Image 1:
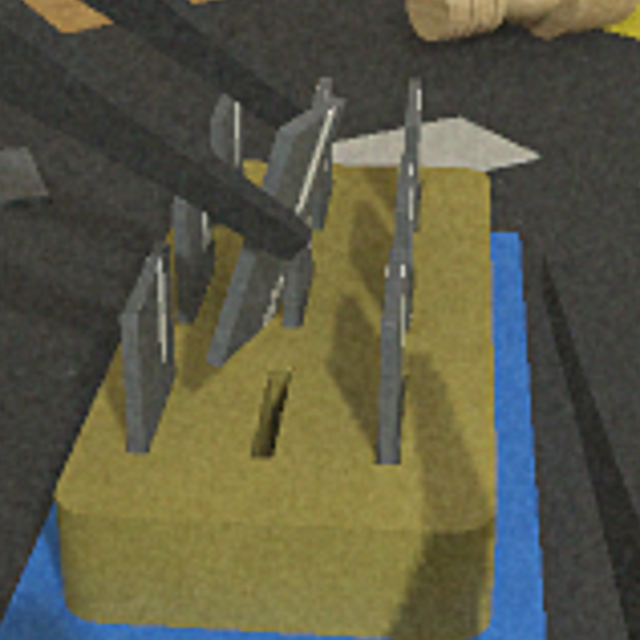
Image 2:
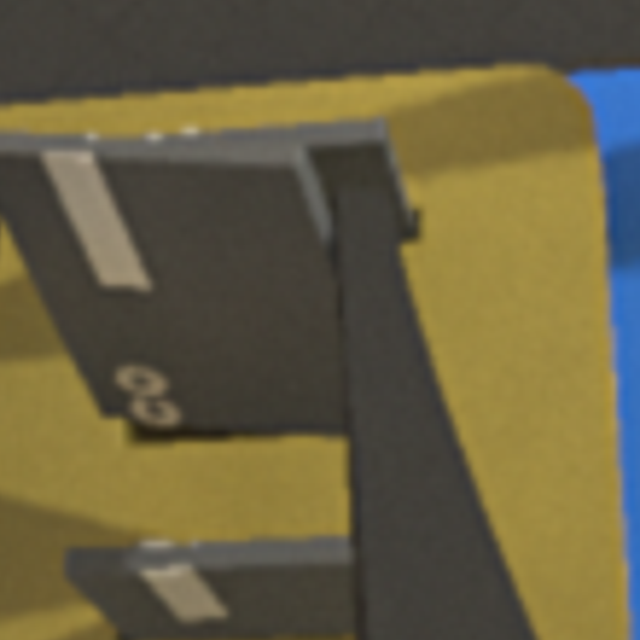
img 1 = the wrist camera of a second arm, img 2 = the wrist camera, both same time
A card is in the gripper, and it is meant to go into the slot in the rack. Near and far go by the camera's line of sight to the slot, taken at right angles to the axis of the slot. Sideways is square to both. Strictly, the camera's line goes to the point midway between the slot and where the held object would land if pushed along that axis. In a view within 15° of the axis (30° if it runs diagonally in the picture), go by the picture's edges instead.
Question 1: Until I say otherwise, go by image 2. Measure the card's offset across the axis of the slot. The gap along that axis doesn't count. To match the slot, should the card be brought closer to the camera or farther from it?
Farther
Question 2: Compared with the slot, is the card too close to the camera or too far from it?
Too close
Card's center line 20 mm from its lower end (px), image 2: (179, 258)
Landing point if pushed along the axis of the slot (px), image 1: (244, 410)
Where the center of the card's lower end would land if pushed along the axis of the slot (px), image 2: (272, 462)
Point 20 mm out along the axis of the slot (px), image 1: (268, 275)
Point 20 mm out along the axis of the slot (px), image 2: (226, 336)
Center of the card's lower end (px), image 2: (248, 421)
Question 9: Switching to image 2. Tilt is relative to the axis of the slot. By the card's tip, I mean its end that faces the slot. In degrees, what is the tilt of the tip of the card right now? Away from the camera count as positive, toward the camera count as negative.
-18°
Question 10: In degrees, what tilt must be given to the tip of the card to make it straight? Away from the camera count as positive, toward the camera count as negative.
+18°
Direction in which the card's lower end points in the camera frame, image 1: [-0.29, 0.89, 0.35]
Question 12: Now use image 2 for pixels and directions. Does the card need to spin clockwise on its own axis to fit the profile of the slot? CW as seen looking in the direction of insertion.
No
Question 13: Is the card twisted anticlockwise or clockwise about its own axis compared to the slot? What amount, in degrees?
12° clockwise
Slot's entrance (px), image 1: (271, 410)
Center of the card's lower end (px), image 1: (242, 337)
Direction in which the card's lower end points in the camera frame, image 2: [0.24, 0.63, 0.74]
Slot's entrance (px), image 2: (271, 420)
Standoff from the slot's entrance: 1.09 cm
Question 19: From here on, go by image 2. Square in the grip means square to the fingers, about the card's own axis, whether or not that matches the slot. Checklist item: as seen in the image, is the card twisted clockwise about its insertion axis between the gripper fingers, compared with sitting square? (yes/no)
Yes
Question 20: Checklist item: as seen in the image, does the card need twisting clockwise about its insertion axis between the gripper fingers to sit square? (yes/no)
No
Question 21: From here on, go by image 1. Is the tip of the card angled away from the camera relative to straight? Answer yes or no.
no
